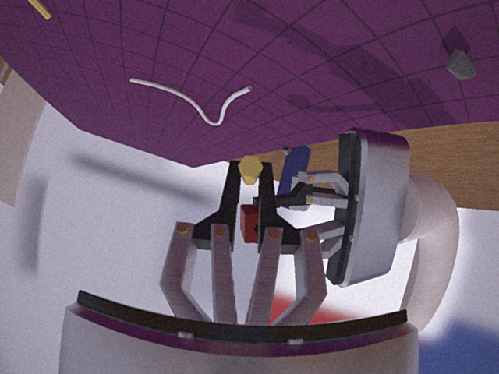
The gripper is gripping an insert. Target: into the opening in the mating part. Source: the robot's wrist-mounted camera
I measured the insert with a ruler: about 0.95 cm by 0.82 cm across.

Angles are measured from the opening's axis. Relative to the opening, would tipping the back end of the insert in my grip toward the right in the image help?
Yes

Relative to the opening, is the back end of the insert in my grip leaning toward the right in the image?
No

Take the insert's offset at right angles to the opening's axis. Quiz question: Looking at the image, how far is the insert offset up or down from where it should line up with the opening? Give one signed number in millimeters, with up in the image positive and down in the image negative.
+33.2 mm

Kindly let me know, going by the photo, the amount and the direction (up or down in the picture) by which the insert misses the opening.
Up, 33.2 mm

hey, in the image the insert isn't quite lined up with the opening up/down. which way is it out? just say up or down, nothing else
up

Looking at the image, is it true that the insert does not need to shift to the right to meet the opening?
No

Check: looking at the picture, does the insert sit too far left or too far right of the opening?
Too far left

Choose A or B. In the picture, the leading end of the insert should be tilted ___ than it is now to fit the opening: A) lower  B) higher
B

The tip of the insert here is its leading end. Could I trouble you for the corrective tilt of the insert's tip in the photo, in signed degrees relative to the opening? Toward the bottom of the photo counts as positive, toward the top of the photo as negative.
-13°

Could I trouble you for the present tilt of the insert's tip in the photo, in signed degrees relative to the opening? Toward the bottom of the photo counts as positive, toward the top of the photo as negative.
+13°
